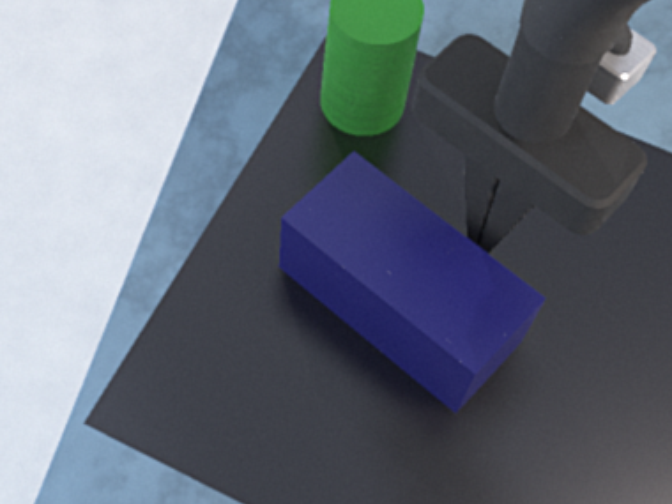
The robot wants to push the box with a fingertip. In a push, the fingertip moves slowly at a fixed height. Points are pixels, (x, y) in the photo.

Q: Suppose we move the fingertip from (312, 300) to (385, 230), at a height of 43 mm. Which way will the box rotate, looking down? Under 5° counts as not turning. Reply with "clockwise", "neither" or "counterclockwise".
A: clockwise
